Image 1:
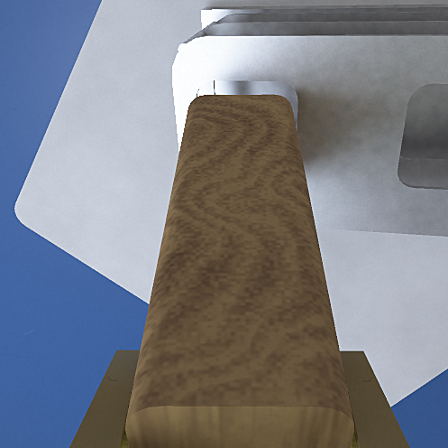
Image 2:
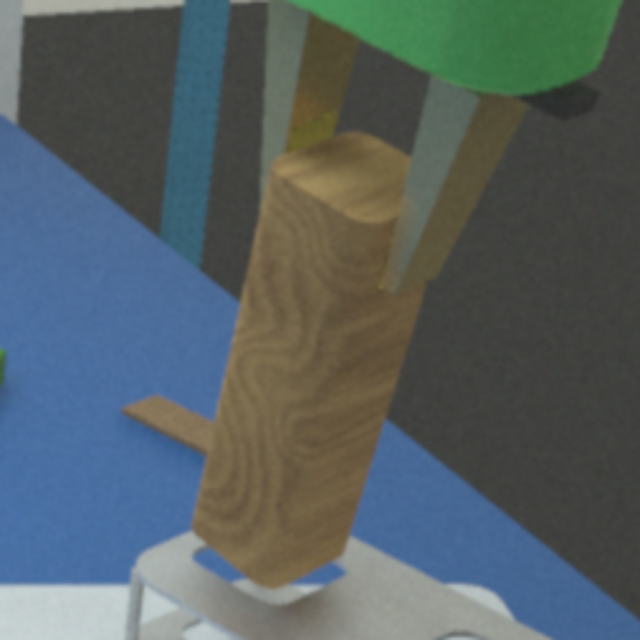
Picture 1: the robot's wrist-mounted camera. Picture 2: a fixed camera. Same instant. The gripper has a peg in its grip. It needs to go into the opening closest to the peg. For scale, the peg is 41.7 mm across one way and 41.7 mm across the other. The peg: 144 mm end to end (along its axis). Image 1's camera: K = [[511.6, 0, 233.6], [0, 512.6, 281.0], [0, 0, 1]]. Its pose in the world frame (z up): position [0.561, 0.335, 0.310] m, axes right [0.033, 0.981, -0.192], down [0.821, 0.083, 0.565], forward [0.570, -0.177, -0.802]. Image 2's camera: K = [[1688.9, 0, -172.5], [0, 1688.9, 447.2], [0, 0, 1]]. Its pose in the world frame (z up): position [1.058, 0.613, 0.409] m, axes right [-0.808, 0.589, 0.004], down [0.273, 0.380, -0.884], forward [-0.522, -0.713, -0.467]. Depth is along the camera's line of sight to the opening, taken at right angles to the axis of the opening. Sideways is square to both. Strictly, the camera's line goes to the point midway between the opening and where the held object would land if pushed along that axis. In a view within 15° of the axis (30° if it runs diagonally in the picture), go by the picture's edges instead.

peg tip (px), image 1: [240, 145]
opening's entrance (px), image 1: [246, 133]
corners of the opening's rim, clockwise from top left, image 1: [194, 80], [298, 81], [295, 182], [201, 177]
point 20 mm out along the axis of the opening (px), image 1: [238, 150]
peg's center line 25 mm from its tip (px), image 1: [240, 174]
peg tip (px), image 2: [267, 537]
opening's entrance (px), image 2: [269, 562]
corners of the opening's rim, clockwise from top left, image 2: [181, 555], [263, 519], [357, 569], [275, 609]
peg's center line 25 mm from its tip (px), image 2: [282, 482]
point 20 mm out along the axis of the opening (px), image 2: [276, 513]
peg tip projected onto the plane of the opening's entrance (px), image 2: [263, 562]
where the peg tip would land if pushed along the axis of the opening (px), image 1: [244, 136]
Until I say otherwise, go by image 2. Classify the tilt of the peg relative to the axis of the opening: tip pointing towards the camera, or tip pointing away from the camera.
away
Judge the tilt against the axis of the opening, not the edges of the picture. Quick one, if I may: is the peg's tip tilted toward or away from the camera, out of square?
Away
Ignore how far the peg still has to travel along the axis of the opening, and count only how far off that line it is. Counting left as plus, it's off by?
1.7 mm
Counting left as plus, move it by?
-1.7 mm
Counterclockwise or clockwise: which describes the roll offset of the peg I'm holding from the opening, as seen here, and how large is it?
Clockwise, 2°.
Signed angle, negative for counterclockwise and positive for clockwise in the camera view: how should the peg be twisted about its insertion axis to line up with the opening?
-2°
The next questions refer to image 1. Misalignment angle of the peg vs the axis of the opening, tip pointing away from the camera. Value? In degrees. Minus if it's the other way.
0
